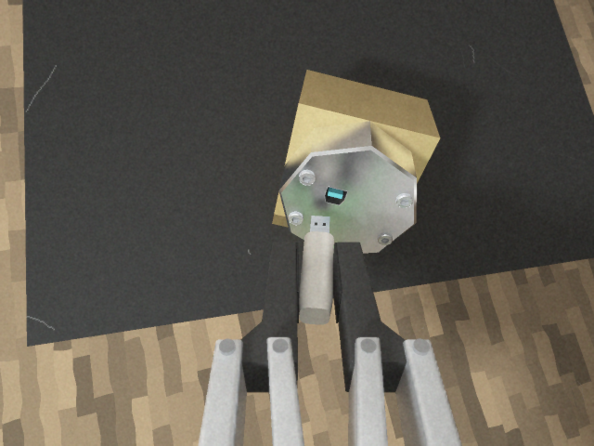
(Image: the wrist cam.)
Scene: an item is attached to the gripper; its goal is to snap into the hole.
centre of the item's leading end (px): (320, 222)
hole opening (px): (335, 196)
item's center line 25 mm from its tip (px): (317, 263)
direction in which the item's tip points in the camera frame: [0.09, -0.66, 0.74]
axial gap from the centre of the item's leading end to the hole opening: 6.9 mm
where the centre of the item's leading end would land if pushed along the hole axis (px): (321, 212)
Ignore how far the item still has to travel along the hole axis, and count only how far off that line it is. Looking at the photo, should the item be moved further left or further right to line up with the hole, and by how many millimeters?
Further right, 5.6 mm
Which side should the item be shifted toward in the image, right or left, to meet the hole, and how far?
Right, 5.6 mm
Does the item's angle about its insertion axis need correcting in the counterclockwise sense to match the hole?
No.
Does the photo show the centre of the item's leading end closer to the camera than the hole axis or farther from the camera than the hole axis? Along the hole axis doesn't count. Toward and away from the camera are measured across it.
farther
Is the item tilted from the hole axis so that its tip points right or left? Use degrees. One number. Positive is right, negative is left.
-1
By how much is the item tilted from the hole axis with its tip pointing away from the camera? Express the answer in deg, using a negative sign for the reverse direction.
0
